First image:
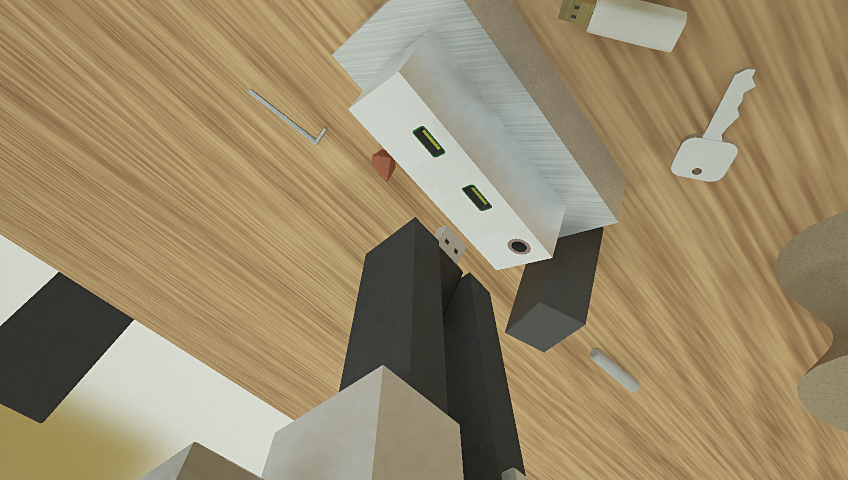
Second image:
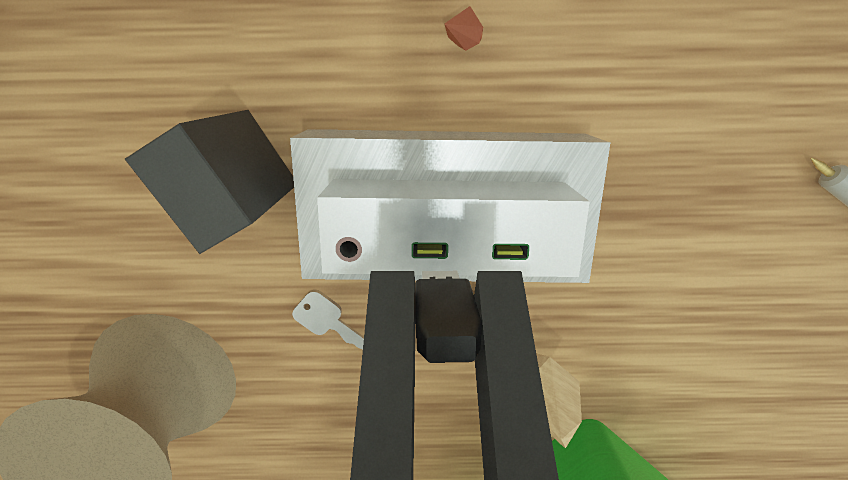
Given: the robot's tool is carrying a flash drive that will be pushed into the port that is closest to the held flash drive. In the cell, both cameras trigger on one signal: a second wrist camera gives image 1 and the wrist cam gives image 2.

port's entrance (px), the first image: (477, 198)
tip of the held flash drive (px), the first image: (452, 237)
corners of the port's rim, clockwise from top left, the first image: (462, 189), (472, 185), (491, 206), (481, 210)
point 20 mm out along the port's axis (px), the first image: (461, 233)
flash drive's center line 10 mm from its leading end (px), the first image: (442, 256)
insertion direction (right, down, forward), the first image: [0.36, -0.73, 0.58]
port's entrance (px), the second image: (429, 250)
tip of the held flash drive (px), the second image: (439, 276)
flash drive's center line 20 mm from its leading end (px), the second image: (444, 305)
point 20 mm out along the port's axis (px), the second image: (430, 271)
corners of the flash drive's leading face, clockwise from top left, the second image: (421, 270), (457, 270), (457, 282), (421, 283)
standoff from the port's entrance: 24.6 mm
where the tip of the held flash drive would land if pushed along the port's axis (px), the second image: (437, 250)
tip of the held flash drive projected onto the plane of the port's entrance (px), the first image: (472, 193)
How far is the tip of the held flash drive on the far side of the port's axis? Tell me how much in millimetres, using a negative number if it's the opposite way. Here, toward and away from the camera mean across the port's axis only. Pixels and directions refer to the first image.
-1.5
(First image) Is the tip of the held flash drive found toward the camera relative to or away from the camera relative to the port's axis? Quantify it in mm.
1.5 mm toward
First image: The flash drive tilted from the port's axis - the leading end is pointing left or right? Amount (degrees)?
2° right
